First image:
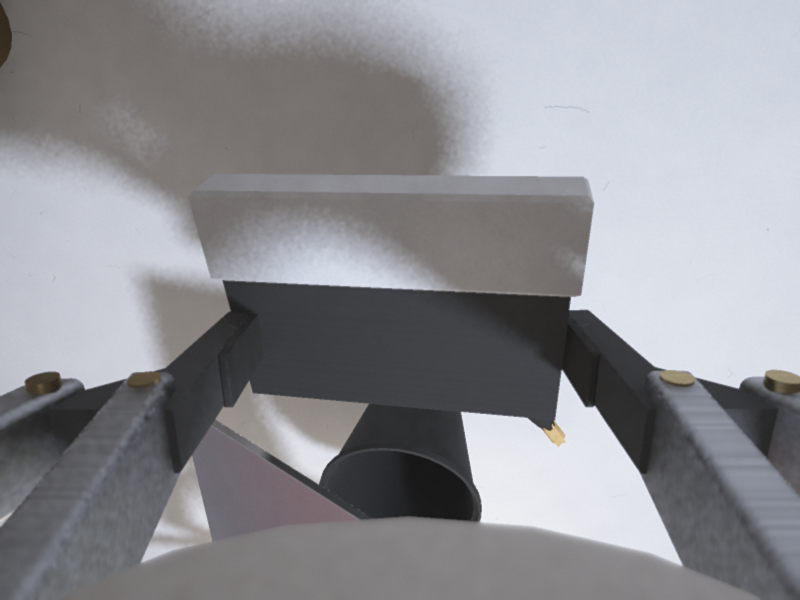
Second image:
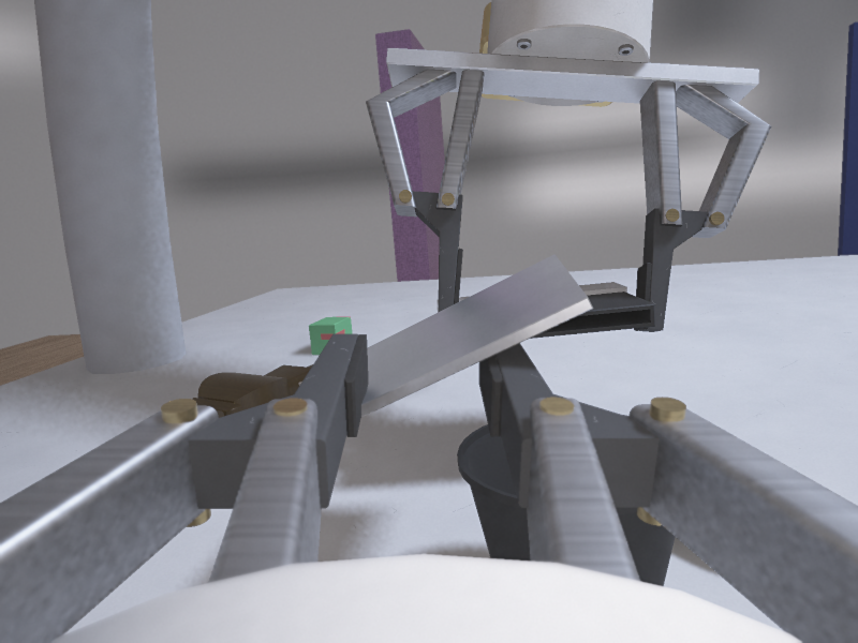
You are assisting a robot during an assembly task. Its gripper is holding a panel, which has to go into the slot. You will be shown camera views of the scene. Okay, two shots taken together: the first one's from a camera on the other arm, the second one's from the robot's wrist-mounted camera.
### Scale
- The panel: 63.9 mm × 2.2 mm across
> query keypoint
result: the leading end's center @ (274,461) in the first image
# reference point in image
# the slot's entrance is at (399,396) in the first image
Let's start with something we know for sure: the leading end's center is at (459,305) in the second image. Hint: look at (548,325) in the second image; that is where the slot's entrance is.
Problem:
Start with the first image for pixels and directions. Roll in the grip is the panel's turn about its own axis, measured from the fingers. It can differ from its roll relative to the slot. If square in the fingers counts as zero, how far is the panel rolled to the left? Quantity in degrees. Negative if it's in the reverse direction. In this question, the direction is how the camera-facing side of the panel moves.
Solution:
28
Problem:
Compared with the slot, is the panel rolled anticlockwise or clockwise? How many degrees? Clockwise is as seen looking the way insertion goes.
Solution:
Anticlockwise, 22°
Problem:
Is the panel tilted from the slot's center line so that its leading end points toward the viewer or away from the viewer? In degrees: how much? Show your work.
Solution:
Leading end at (274,461)
20 mm back along its center line: (280,511)
If it were straight, that would be at (289,514)
The difference has a component of 4.1 px away from the viewer
At about 3.26 px/mm, that's 4.1 / 3.26 = 1.3 mm
Its tail end leans asin(1.3 / 20) = 4° that way, so its leading end points toward the viewer
=> Toward, 4°
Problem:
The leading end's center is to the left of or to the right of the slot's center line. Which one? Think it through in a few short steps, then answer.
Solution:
Leading end at (274,461), slot at (399,396)
Gap along the axis ≈ 13.4 mm
Pushed straight in, it lands at (264,420)
Its miss has a component of 137.1 px to the left
Scale that way ≈ 4.44 px/mm
Offset = 137.1 / 4.44 = 30.9 mm
=> Left
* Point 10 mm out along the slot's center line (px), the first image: (401,427)
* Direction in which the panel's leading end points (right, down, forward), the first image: [0.05, -0.82, -0.57]
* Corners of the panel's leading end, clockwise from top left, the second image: (369,346), (552,254), (556,261), (372,352)
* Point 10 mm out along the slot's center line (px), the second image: (554,331)
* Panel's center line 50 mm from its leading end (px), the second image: (439,345)
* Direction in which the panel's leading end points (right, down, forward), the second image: [0.14, -0.20, 0.97]
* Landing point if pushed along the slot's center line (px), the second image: (457,299)
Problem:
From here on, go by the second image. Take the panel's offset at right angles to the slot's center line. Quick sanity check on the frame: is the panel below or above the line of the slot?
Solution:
Above
